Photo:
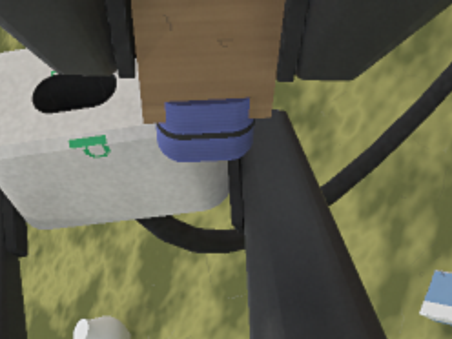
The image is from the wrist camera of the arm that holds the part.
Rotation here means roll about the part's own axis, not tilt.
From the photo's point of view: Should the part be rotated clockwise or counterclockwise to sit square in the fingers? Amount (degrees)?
5 degrees clockwise
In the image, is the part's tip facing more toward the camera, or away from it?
Away
